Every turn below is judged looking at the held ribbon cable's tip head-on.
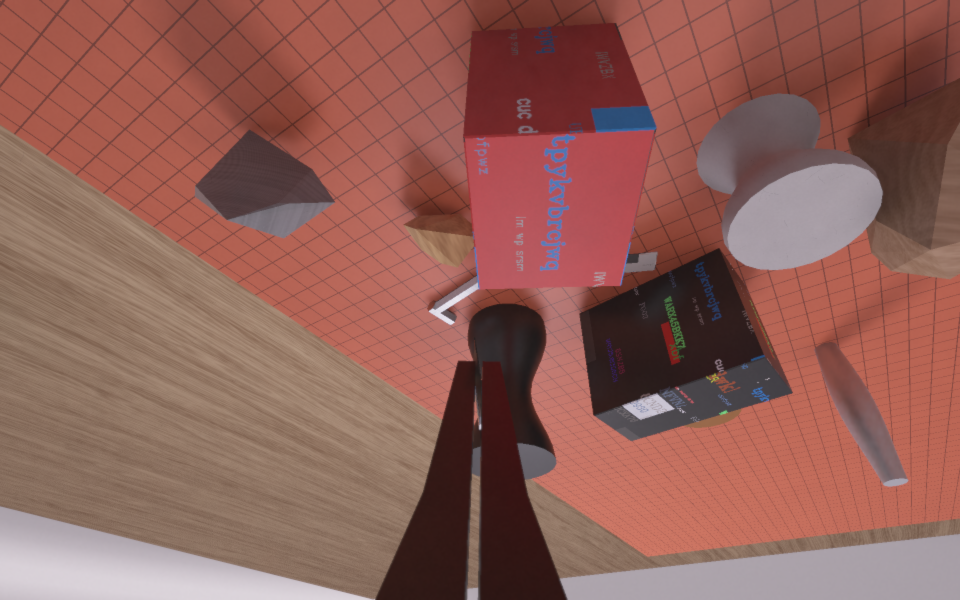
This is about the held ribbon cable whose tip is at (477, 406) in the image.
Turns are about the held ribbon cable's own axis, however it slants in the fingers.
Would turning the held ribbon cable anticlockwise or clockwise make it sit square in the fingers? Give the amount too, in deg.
9° anticlockwise
